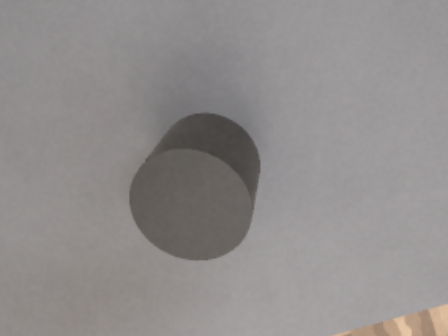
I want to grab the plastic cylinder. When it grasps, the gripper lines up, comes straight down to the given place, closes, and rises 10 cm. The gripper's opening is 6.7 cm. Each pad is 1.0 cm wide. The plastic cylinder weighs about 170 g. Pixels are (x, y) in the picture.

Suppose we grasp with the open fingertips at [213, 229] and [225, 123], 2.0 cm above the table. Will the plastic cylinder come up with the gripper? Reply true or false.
true
